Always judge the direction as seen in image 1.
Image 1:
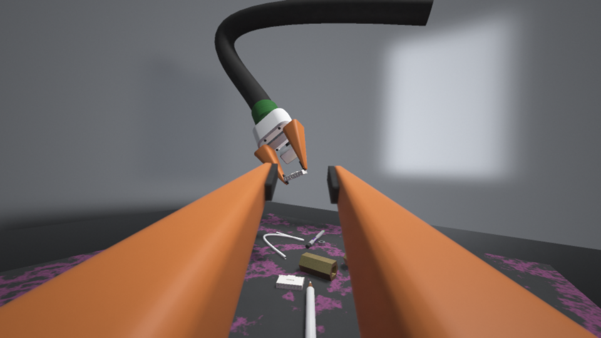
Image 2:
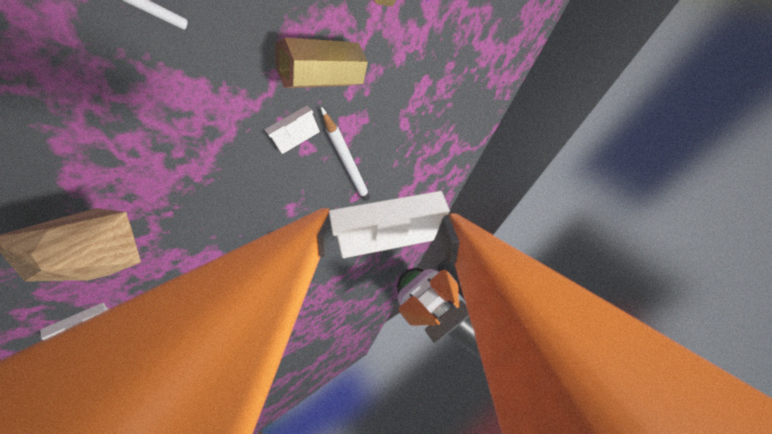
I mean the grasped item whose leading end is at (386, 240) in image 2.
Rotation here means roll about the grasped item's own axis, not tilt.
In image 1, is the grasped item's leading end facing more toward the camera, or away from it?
toward

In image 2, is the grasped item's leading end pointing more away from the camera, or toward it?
away

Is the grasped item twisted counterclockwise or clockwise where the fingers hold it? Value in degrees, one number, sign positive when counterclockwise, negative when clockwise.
-16
